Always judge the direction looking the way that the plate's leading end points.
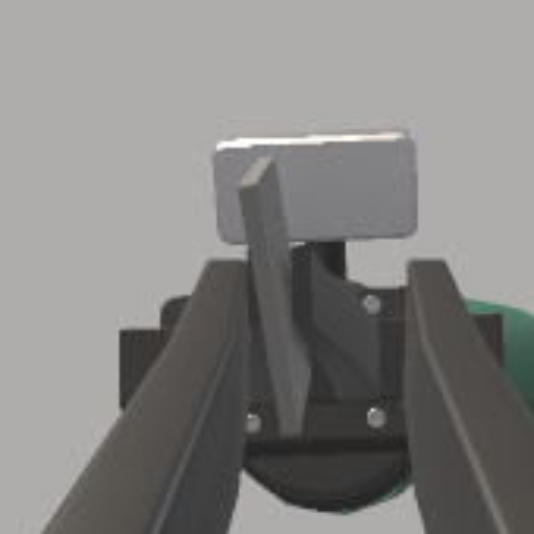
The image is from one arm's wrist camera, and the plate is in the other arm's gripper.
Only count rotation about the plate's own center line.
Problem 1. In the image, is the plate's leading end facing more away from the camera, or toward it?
Toward
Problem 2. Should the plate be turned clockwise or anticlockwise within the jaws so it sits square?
Anticlockwise
